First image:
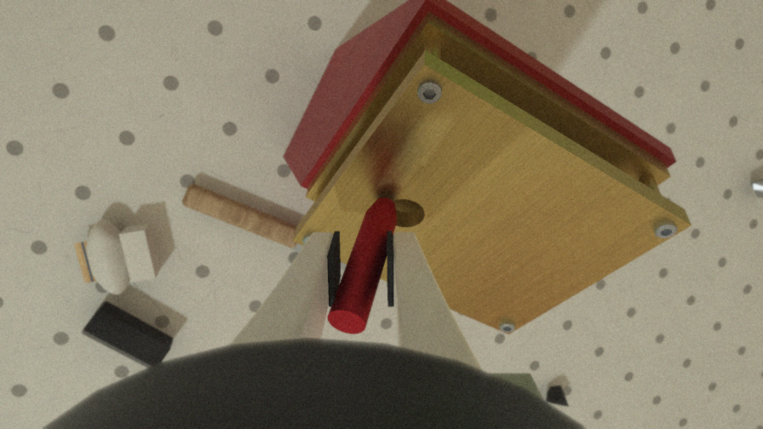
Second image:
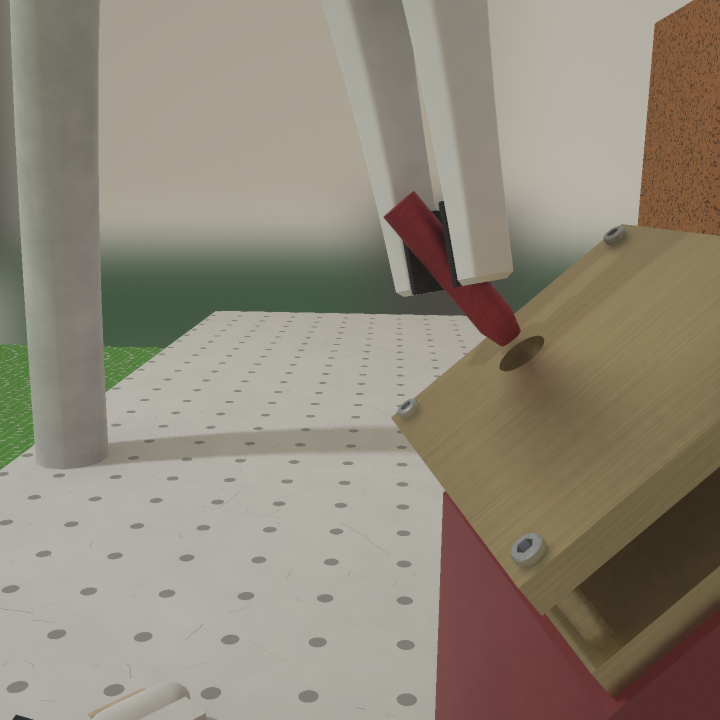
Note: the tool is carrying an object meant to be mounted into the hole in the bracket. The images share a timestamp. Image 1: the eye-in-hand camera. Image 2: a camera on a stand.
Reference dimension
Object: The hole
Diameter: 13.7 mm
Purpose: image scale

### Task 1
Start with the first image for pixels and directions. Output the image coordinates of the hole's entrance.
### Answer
(404, 213)
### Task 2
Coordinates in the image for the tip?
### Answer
(385, 205)
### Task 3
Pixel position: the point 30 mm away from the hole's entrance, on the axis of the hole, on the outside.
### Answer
(397, 286)
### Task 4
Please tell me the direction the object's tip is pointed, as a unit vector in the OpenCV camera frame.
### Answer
[0.23, -0.68, 0.70]
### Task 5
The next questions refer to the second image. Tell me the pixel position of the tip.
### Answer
(510, 338)
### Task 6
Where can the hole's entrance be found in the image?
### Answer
(521, 353)
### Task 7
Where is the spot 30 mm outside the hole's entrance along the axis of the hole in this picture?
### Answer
(453, 264)
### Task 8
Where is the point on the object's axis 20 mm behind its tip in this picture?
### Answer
(463, 281)
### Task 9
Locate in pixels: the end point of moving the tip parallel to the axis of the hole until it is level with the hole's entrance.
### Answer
(514, 343)
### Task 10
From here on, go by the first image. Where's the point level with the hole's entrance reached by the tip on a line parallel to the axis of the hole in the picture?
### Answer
(385, 201)
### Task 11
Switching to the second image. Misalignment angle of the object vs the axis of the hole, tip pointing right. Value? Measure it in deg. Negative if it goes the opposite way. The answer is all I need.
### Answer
2.6
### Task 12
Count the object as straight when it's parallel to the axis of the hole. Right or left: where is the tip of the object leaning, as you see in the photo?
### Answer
right
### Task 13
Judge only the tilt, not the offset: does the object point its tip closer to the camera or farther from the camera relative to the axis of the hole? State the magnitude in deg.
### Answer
7.2° closer
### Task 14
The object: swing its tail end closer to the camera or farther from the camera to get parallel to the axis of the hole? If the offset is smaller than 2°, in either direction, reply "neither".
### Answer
closer
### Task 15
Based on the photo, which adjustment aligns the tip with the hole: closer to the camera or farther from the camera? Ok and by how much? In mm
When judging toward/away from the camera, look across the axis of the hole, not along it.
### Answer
8.3 mm closer
